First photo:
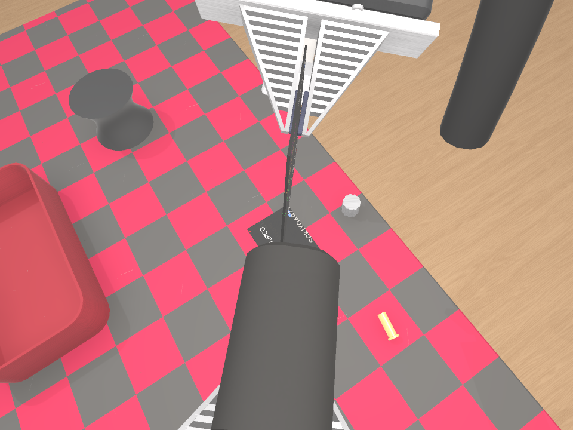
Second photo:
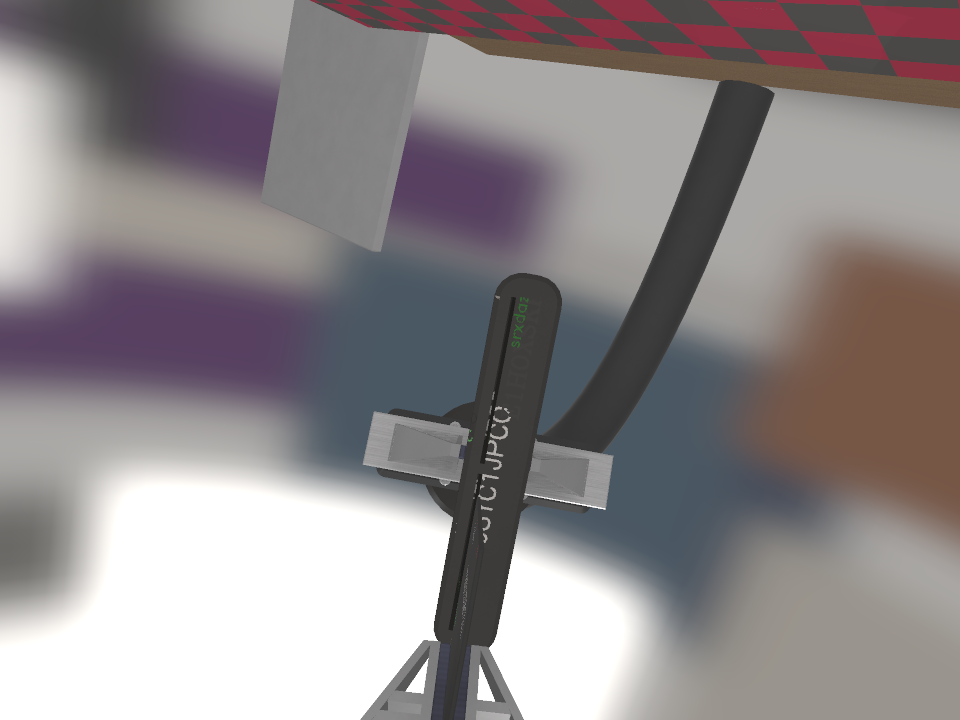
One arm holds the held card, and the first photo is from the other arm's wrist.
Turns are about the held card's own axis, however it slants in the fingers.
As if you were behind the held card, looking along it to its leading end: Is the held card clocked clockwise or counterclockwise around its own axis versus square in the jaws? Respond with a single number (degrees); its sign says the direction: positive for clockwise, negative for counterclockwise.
4

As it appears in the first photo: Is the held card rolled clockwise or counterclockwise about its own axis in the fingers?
Counterclockwise

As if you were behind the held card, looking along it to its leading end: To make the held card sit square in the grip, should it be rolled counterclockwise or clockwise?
Counterclockwise

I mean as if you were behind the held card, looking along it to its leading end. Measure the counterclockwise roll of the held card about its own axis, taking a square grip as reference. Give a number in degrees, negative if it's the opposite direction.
-4

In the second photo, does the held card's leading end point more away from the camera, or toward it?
Away

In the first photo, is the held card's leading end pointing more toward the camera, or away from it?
Toward
